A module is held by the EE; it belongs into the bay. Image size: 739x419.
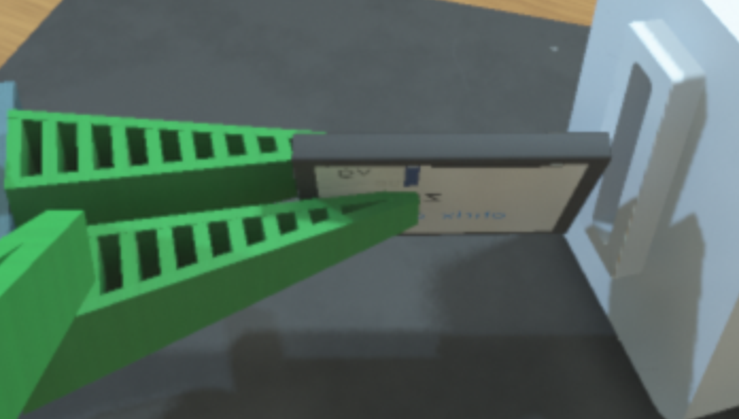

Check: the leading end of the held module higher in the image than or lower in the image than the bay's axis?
Lower
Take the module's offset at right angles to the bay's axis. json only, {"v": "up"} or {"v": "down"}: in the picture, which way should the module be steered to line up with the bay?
{"v": "up"}
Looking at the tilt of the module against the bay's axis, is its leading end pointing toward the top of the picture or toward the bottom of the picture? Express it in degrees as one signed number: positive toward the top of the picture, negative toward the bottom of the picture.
-10
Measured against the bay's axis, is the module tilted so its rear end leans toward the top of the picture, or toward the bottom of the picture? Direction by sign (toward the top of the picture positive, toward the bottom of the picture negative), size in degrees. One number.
10
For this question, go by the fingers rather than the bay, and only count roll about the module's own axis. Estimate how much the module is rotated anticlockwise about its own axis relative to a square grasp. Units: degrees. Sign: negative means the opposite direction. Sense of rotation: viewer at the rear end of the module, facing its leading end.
-22
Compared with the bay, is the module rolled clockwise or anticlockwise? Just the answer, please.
Clockwise
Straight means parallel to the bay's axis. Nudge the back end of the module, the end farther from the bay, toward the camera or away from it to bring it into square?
Toward the camera
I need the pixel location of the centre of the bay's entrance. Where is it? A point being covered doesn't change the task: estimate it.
(619, 158)
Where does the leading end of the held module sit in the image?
(586, 187)
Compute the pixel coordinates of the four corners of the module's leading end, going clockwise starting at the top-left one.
(609, 130), (612, 159), (566, 234), (564, 210)
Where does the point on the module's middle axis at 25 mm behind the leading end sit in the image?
(488, 188)
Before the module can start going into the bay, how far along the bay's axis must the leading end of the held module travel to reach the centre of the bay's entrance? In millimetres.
10 mm
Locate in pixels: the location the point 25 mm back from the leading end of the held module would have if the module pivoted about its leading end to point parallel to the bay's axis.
(494, 205)
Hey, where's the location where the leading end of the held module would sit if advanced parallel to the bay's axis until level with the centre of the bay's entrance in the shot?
(621, 180)
